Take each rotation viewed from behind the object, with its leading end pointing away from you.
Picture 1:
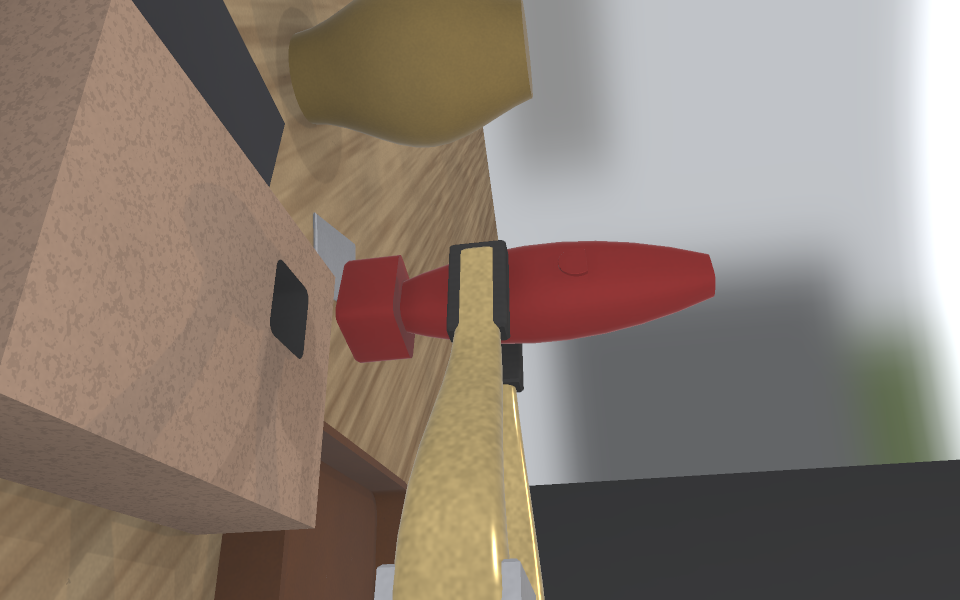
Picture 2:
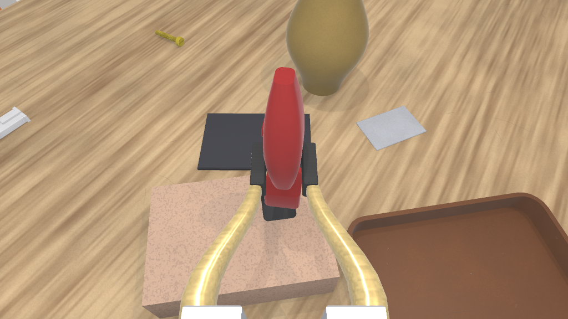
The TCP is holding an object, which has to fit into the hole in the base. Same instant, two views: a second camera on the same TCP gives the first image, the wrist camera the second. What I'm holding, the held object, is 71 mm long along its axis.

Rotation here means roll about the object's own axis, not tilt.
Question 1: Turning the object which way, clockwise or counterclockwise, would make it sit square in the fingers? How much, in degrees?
7.5° counterclockwise
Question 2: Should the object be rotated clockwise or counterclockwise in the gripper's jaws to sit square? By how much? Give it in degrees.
7.5° counterclockwise
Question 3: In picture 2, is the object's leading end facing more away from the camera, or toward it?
away
